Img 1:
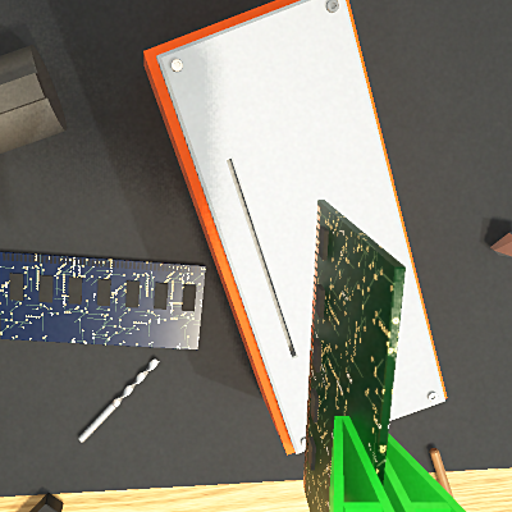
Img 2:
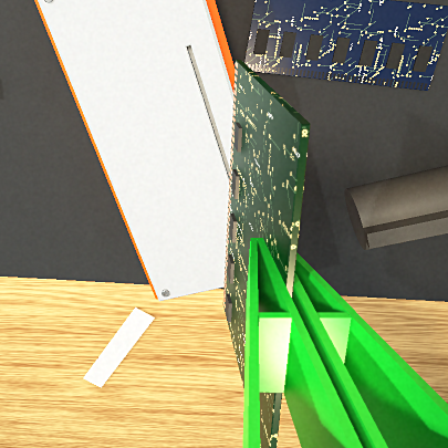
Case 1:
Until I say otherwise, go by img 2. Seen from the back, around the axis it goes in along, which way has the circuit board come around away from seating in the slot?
Clockwise
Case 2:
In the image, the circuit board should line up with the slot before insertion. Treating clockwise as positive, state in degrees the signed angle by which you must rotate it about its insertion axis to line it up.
-19°
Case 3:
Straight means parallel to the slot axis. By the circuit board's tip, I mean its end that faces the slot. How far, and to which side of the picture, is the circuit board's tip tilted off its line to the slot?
6° to the left
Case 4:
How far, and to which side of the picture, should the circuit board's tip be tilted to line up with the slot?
6° to the right
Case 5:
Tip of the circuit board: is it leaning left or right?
Left.
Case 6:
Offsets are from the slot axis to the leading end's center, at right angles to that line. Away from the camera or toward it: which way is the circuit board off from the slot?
toward
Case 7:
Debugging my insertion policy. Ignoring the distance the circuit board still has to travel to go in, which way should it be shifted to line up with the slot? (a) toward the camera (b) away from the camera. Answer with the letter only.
b
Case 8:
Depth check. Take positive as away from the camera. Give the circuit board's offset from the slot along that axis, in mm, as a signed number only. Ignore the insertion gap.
-8
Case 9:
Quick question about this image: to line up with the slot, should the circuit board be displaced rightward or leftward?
It should be displaced leftward.
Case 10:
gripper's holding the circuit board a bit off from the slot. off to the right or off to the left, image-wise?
to the right
